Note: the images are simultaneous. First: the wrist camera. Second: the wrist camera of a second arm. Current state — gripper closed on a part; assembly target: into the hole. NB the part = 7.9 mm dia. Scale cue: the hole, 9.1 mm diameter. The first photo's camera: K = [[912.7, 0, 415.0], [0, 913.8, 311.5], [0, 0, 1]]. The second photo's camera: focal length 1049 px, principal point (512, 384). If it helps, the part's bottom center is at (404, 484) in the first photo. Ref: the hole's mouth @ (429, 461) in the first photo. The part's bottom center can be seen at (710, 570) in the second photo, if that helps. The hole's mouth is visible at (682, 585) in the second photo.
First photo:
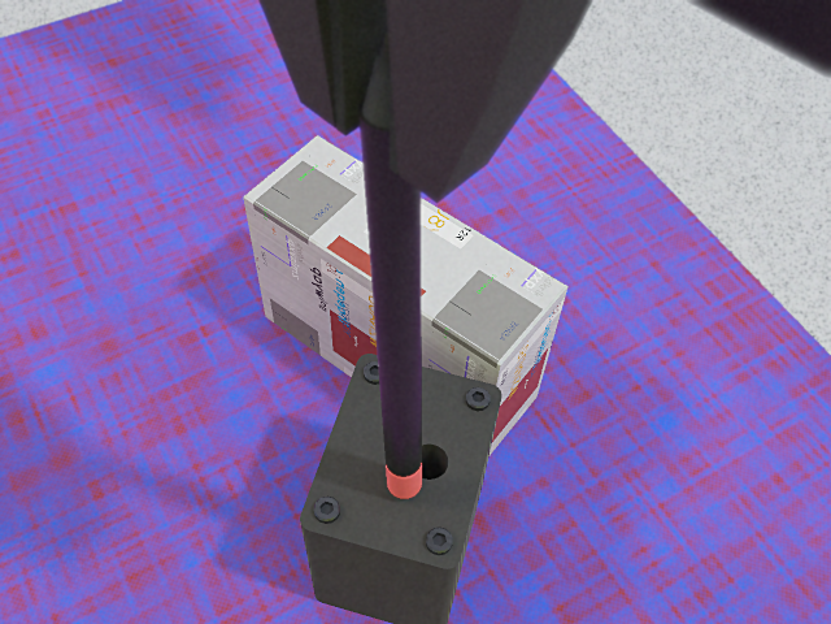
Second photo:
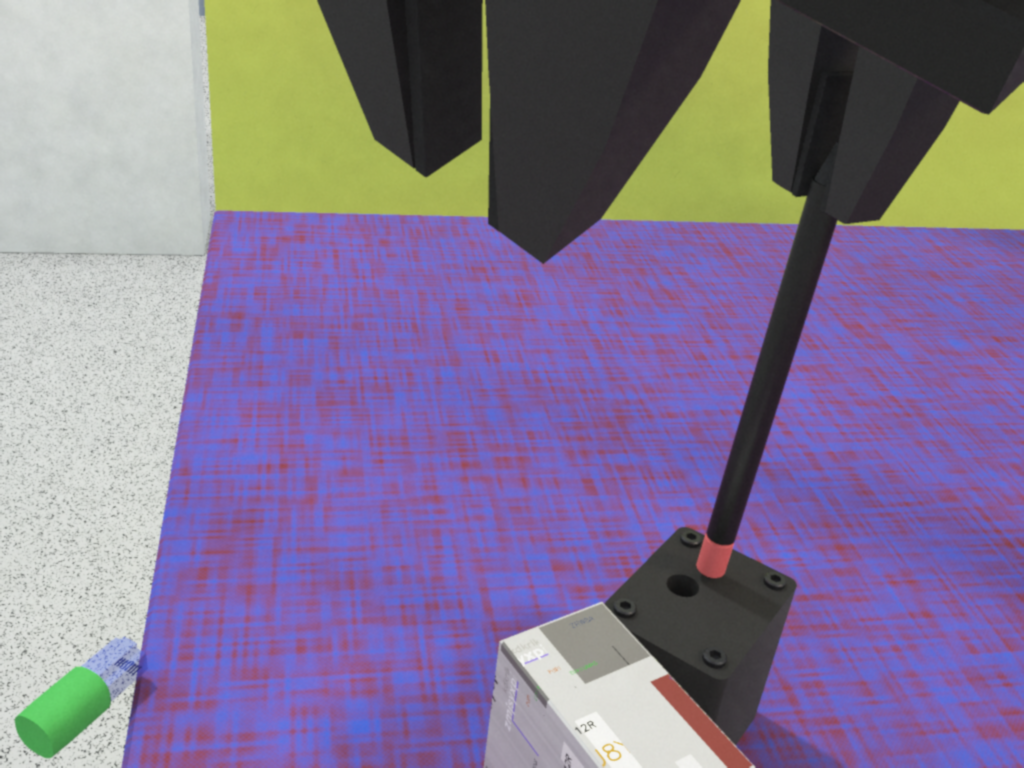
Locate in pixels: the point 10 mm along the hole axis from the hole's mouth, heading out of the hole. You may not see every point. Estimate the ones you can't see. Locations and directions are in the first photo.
(431, 442)

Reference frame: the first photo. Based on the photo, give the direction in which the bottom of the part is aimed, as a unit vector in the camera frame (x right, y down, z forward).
[0.01, 0.57, 0.82]

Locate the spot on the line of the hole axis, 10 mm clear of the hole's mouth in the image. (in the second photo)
(689, 557)

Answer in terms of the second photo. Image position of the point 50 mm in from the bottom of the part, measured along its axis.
(756, 422)

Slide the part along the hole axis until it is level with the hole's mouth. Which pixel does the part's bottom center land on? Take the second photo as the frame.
(708, 576)

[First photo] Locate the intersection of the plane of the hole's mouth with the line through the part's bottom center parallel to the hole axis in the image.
(404, 488)

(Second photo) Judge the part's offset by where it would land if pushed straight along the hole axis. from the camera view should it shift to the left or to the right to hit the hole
to the left

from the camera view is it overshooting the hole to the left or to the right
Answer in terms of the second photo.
to the right

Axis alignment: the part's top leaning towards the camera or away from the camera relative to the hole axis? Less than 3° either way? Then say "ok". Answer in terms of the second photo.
ok

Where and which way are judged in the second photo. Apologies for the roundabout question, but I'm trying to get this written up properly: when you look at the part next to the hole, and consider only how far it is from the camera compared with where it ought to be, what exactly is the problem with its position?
It's too far from the camera

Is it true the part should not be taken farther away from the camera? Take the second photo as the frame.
Yes
